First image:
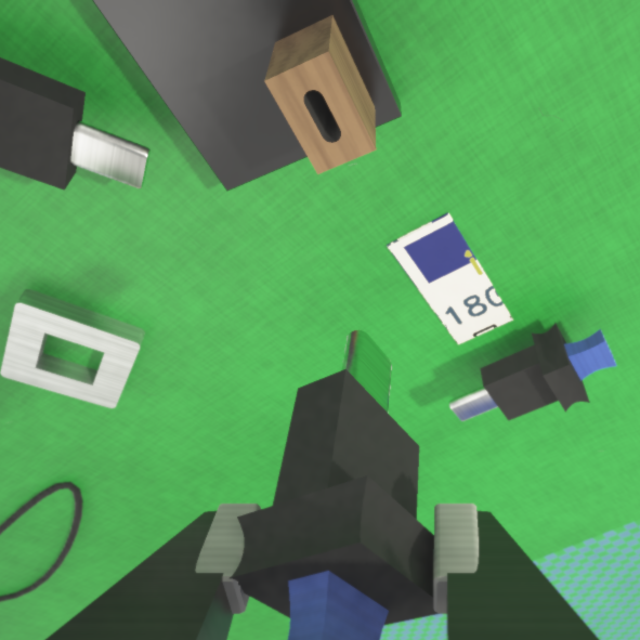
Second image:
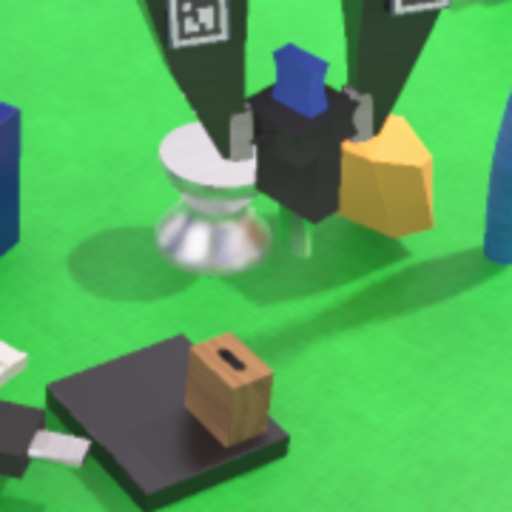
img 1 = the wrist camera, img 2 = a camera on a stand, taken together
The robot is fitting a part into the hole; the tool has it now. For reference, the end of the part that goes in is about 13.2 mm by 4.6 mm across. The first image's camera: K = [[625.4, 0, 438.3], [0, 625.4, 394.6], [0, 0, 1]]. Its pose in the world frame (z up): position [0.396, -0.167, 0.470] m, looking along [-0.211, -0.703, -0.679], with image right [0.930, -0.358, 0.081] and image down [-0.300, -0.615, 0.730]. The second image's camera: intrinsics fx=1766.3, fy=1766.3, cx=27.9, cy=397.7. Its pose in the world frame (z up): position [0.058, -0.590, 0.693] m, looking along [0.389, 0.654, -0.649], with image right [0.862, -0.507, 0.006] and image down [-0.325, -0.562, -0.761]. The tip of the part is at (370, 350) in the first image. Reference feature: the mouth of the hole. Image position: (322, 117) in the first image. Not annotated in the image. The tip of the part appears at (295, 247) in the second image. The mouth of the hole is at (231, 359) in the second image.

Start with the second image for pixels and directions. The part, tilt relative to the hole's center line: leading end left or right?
right

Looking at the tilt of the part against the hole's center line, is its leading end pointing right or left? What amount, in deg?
right, 5°

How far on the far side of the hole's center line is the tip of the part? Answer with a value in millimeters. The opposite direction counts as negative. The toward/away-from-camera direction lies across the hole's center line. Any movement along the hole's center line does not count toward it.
-18.1

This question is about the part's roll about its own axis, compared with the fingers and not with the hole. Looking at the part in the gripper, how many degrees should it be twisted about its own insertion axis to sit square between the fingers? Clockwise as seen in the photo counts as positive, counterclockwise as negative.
29°

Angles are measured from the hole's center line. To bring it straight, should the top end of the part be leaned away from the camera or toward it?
Lean it 3 degrees away from the camera.

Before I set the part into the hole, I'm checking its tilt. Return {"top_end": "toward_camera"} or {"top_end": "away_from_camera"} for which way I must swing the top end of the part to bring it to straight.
{"top_end": "away_from_camera"}

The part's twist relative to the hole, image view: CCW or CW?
CCW

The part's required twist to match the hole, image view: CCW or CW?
CW
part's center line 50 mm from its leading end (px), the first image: (343, 576)
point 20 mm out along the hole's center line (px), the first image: (318, 154)
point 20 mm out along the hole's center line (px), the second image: (236, 313)
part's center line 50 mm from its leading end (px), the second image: (299, 111)
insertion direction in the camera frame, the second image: [-0.01, 0.76, 0.65]
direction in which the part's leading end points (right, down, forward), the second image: [0.08, 0.73, 0.68]
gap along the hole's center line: 61.8 mm
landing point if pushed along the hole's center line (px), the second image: (276, 398)
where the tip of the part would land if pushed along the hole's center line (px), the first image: (368, 197)

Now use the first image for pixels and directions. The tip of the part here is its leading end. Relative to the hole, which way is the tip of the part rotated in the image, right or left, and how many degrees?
Right, 5 degrees

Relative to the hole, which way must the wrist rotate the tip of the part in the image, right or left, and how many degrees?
Left, 5 degrees

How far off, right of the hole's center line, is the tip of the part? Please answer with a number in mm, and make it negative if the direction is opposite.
12.6
